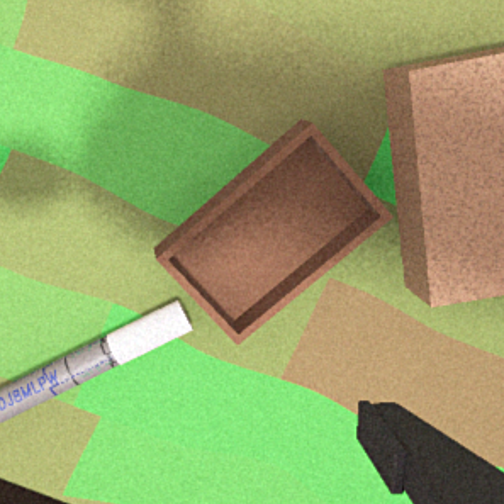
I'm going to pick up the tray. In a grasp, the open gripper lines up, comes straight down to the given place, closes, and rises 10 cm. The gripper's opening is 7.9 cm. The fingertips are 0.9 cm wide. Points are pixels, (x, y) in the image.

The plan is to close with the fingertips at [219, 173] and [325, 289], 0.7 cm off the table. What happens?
It's held firmly, and lifts cleanly.
